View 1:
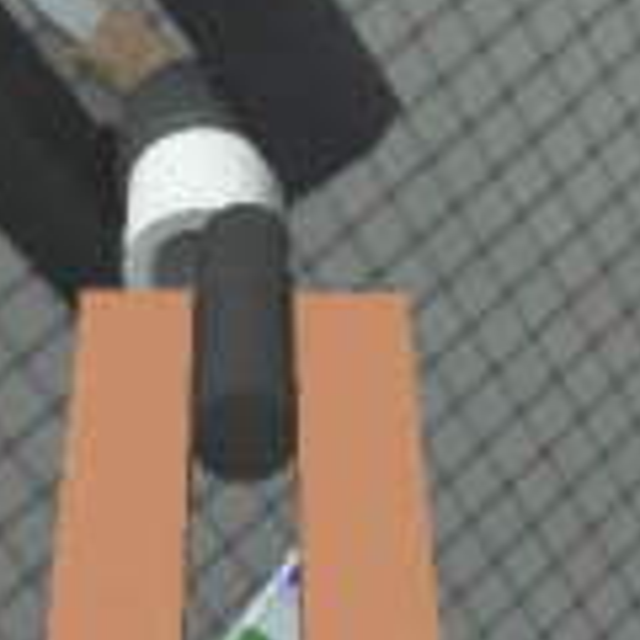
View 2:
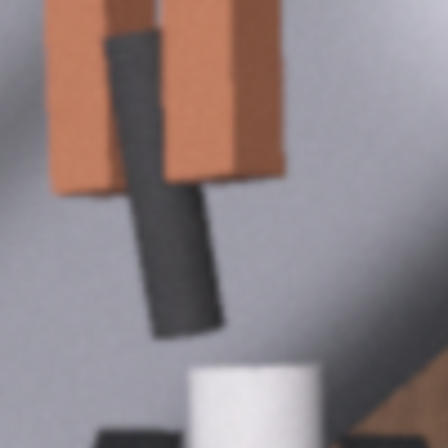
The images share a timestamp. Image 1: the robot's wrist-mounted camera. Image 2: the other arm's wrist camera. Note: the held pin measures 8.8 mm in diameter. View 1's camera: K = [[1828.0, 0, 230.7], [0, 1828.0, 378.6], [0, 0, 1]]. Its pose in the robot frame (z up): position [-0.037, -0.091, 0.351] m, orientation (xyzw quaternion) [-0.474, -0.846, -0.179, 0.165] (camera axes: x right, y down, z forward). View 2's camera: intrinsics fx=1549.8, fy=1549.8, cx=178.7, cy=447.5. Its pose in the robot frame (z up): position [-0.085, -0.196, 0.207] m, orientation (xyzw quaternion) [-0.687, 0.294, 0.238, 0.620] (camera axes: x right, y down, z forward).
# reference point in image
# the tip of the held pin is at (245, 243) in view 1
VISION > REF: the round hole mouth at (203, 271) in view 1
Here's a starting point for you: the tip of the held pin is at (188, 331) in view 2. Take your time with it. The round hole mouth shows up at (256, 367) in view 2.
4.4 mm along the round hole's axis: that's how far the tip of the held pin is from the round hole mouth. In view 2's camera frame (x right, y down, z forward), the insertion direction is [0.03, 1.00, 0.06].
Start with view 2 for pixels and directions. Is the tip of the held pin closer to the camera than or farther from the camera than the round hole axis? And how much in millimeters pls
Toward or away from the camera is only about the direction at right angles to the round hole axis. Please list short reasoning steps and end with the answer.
View 2: leading end at (188, 331), round hole at (256, 367)
View 1: leading end at (245, 243), round hole at (203, 271)
Let g be the gap along the axis, d the offset away from view 2's camera, and s the offset to the right in view 2
s ≈ -7.9 mm
In view 2 it looks 4.4 mm out along the axis: 1.0 g + 0.01 d = 4.4
In view 1 it looks 3.9 mm across the axis (right is positive): 0.67 d - 0.75 s = 3.9
Solving: g = 4.4 mm, d = -3.0 mm
=> 3.0 mm closer

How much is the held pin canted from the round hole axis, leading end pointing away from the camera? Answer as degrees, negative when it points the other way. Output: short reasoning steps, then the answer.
If it were straight, the held pin would be seen about 91° from end-on
It's seen about 81° from end-on
Its tail end leans 91 - 81 = 10° closer to the camera, so its leading end points farther from the camera
=> 10

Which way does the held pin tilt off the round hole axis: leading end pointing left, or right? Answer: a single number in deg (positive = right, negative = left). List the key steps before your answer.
Leading end at (188, 331)
30 mm back along its center line: (145, 71)
If it were straight, that would be at (182, 71)
The difference has a component of 34.7 px left
At about 8.75 px/mm, that's 34.7 / 8.75 = 4.0 mm
Its tail end leans asin(4.0 / 30) = 8° that way, so its leading end points right
=> 8

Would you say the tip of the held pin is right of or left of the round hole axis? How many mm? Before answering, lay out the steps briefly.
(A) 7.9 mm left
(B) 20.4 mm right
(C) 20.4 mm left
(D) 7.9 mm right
Leading end at (188, 331), round hole at (256, 367)
Gap along the axis ≈ 4.4 mm
Pushed straight in, it lands at (189, 369)
Its miss has a component of 66.7 px left
Scale that way ≈ 8.48 px/mm
Offset = 66.7 / 8.48 = 7.9 mm
=> A

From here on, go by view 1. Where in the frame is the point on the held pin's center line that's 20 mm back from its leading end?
(244, 348)

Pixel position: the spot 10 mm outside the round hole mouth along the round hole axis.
(201, 338)

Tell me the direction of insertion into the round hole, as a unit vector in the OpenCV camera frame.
[0.01, -0.69, 0.73]

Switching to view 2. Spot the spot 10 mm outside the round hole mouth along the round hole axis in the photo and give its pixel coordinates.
(254, 283)

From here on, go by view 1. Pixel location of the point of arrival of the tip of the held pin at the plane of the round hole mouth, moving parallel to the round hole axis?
(245, 214)
